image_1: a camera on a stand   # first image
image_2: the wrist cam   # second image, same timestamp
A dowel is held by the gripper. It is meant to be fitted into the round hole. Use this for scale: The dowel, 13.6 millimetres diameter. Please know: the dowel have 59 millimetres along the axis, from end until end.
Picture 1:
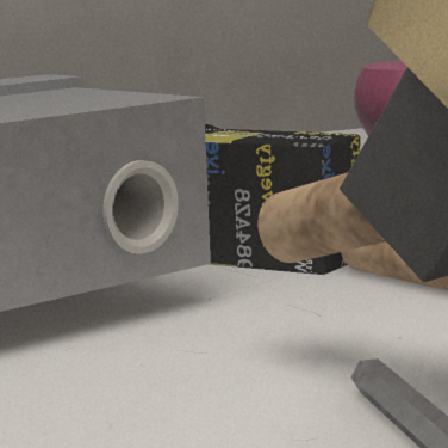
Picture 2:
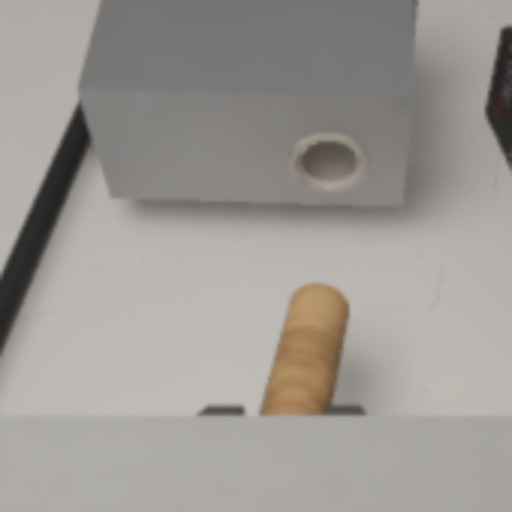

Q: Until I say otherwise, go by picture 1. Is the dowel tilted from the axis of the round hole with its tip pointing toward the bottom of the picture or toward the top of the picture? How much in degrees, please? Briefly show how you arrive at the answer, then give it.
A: Tip at [287, 227]
10 mm back along its center line: [319, 219]
If it were straight, that would be at [325, 233]
The difference has a component of 13.1 px toward the top of the picture
At about 5.41 px/mm, that's 13.1 / 5.41 = 2.4 mm
Its back end leans asin(2.4 / 10) = 14° that way, so its tip points toward the bottom of the picture
Final answer: Down, 14°
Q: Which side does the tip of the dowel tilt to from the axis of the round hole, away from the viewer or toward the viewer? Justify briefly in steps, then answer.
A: Tip at [287, 227]
10 mm back along its center line: [319, 219]
If it were straight, that would be at [325, 233]
The difference has a component of 6.3 px toward the viewer
At about 3.69 px/mm, that's 6.3 / 3.69 = 1.7 mm
Its back end leans asin(1.7 / 10) = 10° that way, so its tip points away from the viewer
Final answer: Away
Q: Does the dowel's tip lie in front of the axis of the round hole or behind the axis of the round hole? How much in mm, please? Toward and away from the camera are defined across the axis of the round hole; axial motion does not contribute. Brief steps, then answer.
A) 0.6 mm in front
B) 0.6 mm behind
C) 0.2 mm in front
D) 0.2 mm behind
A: Picture 1: tip at [287, 227], round hole at [143, 207]
Picture 2: tip at [319, 307], round hole at [329, 166]
Let g be the gap along the axis, d the offset away from picture 1's camera, and s the offset downward in picture 1
s ≈ -0.5 mm
In picture 1 it looks 27.5 mm out along the axis: 0.65 g + 0.76 d = 27.5
In picture 2 it looks -0.5 mm across the axis (right is positive): 0.97 d - 0.23 s = -0.5
Solving: g = 43.0 mm, d = -0.6 mm
Final answer: A
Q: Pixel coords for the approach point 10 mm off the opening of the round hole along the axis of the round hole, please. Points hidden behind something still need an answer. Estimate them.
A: [174, 212]
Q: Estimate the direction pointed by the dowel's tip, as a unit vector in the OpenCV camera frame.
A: [-0.57, 0.15, 0.81]
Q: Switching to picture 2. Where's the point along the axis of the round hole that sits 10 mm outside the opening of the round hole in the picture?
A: [327, 196]
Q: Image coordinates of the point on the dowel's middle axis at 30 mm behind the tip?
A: [297, 402]
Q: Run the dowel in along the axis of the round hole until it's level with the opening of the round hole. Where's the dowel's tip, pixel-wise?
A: [327, 164]
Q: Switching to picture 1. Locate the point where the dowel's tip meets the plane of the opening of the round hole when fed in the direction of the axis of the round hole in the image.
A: [141, 204]
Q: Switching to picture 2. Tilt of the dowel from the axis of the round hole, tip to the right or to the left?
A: Right
